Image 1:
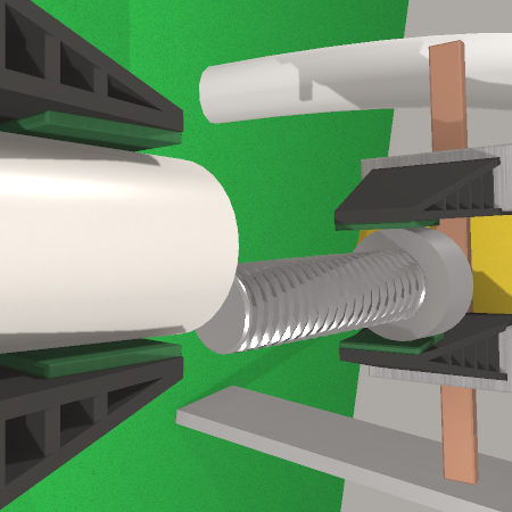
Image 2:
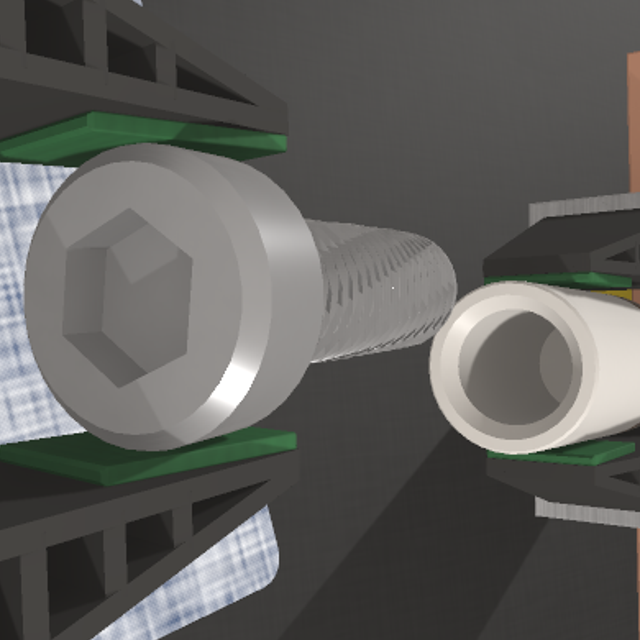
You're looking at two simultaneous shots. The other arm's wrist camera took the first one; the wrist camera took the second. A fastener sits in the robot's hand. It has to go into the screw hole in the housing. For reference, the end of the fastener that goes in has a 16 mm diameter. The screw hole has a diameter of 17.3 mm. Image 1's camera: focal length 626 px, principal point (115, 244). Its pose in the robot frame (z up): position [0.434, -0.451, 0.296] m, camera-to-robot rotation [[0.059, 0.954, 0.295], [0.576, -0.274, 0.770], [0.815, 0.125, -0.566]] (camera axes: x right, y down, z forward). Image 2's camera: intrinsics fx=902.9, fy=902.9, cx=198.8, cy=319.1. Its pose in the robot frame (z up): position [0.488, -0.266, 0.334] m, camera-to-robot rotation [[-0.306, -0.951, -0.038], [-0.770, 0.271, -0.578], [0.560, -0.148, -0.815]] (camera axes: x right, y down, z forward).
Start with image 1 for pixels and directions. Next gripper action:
Swing the fastener's rear end 3.5° down in the image and 8.1° away from the camera, pivoting on its tip. Move the fastener 10.4 mm up in the image and 7.8 mm toward the camera. Then slide it straight in.
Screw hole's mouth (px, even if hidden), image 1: (171, 246)
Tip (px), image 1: (215, 310)
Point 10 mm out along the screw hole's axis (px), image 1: (215, 247)
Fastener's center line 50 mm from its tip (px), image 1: (389, 285)
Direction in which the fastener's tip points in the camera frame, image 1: [-0.84, 0.05, -0.54]
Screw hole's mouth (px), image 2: (507, 367)
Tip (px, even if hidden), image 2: (402, 288)
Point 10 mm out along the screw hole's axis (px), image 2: (479, 368)
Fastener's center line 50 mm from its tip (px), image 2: (206, 295)
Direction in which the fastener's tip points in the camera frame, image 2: [0.54, -0.04, 0.84]
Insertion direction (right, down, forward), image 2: [0.65, 0.03, 0.76]
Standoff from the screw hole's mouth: 18.6 mm
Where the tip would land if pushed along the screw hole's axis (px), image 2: (461, 295)
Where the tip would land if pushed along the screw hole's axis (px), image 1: (137, 316)

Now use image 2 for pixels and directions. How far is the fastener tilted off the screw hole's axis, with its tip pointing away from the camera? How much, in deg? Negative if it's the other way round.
8.1

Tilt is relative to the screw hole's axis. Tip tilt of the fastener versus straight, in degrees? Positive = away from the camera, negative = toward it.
+8.1°
